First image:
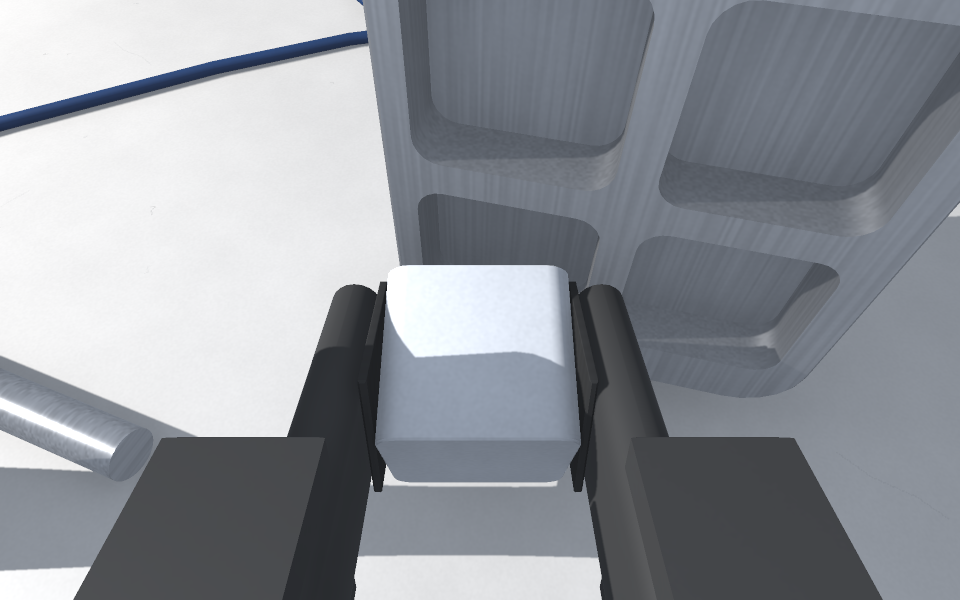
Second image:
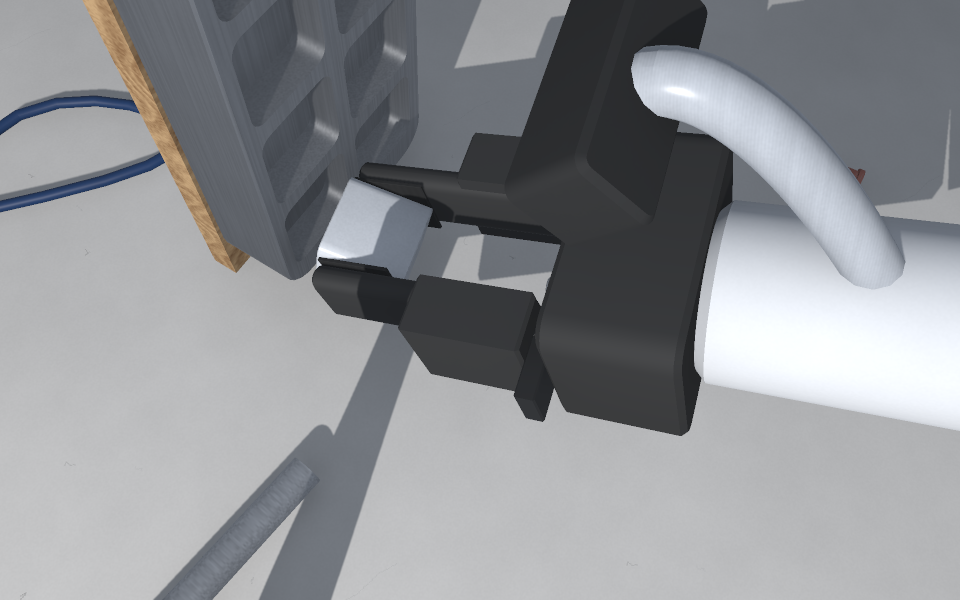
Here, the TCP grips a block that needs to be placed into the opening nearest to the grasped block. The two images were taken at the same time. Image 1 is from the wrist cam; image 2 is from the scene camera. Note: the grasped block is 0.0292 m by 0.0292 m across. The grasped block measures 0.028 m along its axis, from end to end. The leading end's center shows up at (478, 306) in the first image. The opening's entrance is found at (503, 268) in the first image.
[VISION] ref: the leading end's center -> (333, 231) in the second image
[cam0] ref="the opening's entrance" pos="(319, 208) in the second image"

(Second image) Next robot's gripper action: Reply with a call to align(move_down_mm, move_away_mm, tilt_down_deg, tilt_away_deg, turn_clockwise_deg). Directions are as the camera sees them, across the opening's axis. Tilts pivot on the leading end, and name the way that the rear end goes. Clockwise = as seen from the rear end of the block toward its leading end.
align(-4.0, -2.0, 9, -14, 0)
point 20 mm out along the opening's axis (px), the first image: (476, 360)
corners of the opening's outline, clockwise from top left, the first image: (415, 189), (604, 223), (576, 333), (426, 301)
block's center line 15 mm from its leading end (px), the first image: (478, 386)
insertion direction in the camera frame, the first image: [0.24, -0.78, 0.58]
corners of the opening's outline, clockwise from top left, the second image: (342, 148), (351, 200), (297, 266), (282, 219)
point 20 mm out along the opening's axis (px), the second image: (370, 238)
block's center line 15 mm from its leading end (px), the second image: (376, 247)
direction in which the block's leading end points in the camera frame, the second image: [-0.93, -0.36, -0.06]
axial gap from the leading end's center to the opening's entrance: 7.0 mm
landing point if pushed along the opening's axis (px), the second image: (315, 220)
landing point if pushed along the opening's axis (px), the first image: (487, 276)
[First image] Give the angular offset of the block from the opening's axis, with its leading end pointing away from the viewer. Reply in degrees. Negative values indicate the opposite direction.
-7
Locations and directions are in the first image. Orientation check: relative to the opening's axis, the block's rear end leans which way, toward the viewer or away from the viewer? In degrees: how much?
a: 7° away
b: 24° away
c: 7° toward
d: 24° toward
a
